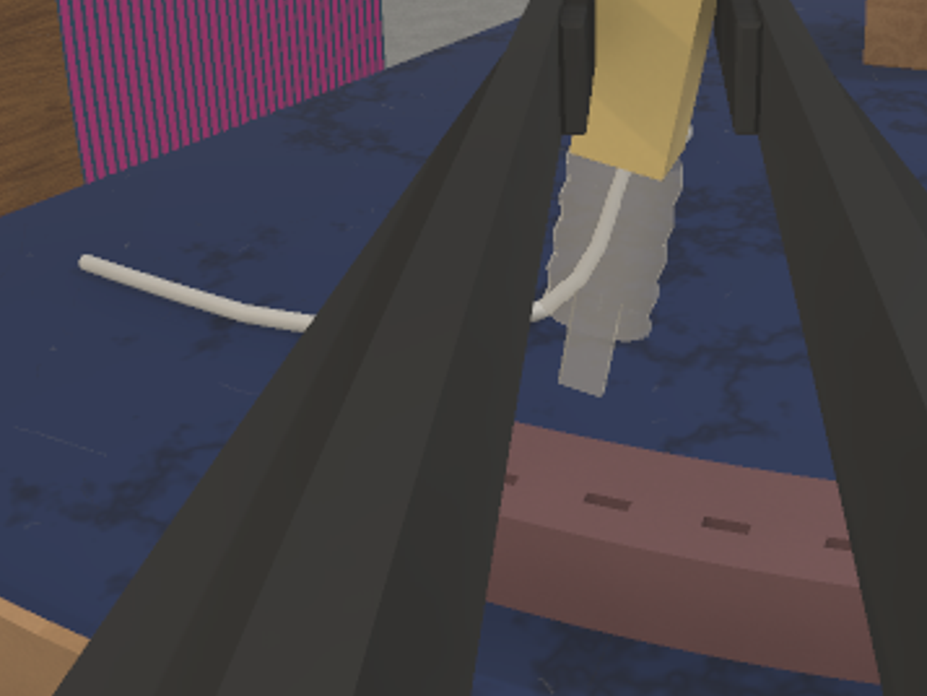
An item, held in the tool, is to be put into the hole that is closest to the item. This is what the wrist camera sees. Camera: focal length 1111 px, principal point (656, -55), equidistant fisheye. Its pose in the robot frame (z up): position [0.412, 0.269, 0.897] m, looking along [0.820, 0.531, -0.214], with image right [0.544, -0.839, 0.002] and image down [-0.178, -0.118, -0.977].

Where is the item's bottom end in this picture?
(580, 387)

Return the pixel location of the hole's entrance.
(607, 501)

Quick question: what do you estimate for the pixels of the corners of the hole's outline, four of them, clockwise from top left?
(587, 492), (632, 501), (627, 511), (582, 501)

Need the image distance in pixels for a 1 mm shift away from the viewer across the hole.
4.5

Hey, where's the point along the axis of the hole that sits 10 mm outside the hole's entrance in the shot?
(605, 447)

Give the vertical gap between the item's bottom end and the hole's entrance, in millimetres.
23.1 mm

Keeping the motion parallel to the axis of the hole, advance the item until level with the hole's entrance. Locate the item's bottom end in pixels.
(586, 520)

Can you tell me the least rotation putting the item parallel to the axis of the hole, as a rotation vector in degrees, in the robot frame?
[-10, -3, 0]

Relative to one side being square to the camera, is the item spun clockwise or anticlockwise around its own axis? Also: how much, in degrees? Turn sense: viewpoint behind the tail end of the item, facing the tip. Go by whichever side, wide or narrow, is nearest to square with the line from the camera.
clockwise, 12.8°

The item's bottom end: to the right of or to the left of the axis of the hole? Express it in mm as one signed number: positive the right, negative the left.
-3.0

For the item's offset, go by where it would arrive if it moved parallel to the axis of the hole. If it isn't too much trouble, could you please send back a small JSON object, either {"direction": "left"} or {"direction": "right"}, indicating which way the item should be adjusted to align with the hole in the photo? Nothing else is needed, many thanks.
{"direction": "right"}

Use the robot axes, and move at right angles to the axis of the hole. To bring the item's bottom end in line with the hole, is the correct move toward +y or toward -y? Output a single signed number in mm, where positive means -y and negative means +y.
0.0

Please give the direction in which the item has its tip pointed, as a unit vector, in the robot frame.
[-0.06, 0.18, -0.98]

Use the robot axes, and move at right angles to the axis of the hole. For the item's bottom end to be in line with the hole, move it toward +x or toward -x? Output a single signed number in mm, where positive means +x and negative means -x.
4.9

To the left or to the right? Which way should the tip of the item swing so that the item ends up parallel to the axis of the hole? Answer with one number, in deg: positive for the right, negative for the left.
10.3

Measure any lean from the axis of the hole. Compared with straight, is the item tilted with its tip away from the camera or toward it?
It's tilted with its tip away from the camera.

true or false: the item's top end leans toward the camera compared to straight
true

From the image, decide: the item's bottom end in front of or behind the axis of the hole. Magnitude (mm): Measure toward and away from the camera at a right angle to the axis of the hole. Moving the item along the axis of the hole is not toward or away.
in front, 3.9 mm

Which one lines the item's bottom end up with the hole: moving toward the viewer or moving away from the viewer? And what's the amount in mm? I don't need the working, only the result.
away, 3.9 mm
